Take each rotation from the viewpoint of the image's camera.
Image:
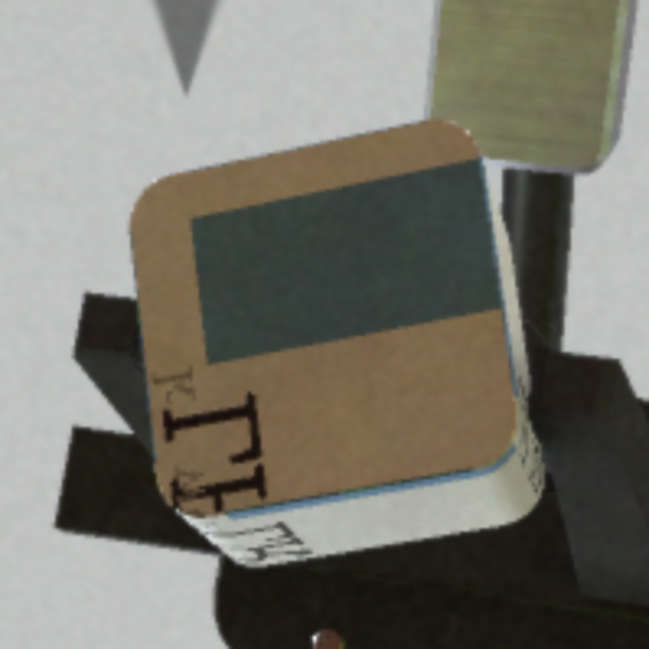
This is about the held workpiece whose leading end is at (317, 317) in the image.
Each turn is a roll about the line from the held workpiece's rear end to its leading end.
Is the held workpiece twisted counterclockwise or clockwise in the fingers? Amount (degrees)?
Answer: 18° counterclockwise

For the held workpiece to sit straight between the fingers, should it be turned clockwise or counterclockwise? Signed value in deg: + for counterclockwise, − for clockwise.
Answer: -18

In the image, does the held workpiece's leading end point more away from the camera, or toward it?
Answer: Toward
